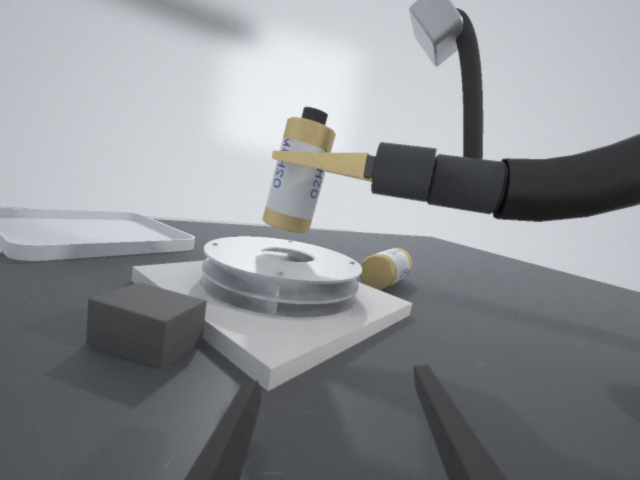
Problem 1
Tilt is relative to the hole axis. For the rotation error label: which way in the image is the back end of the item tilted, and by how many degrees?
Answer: Right, 5.9°
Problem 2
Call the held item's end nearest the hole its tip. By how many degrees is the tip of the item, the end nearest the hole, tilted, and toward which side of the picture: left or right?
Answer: 5.9° to the left
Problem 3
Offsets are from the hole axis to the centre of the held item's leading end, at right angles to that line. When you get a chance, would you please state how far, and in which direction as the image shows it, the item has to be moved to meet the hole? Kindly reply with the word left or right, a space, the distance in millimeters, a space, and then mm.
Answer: right 7 mm
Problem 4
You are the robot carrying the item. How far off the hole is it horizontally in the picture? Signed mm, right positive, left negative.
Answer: -7 mm
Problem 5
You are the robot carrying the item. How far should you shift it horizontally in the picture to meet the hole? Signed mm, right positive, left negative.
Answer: +7 mm
